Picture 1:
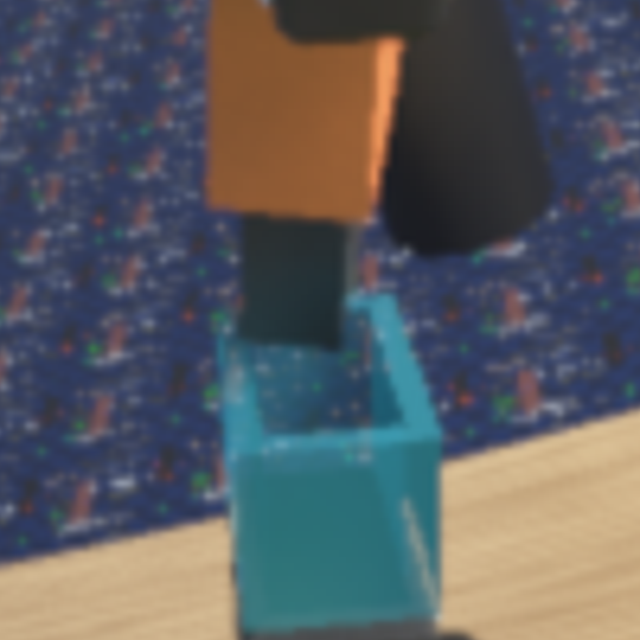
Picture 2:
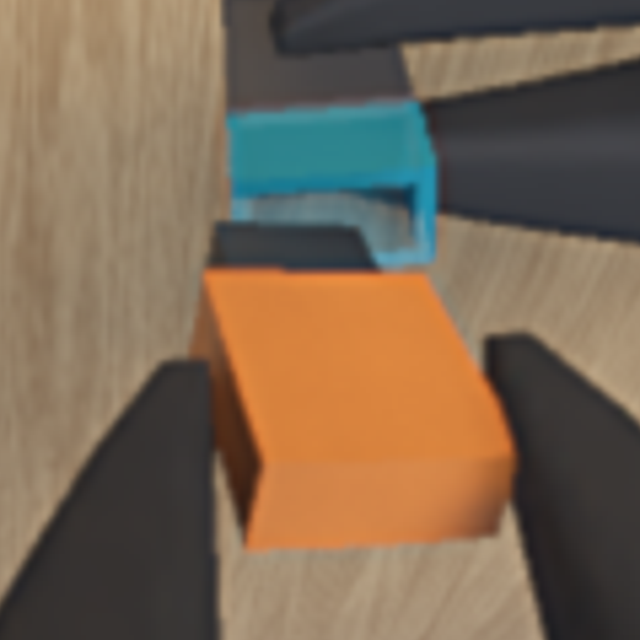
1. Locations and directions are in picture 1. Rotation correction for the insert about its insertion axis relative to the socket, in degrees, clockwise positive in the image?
-13

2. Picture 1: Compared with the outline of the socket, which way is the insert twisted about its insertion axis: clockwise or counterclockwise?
It's twisted clockwise.

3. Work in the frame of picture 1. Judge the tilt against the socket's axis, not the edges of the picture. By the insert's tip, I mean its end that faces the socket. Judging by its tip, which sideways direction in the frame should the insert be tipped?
Right

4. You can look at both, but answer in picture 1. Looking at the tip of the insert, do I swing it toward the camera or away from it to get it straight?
Toward

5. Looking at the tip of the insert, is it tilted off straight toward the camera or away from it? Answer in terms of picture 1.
Away

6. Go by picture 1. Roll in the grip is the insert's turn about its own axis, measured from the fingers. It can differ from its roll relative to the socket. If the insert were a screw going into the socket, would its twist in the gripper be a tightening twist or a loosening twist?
It would be a tightening twist of 12 degrees.

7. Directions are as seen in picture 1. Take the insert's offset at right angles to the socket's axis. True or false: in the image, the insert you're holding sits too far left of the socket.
True

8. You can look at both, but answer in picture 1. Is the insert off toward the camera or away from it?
away

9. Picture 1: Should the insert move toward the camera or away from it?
toward
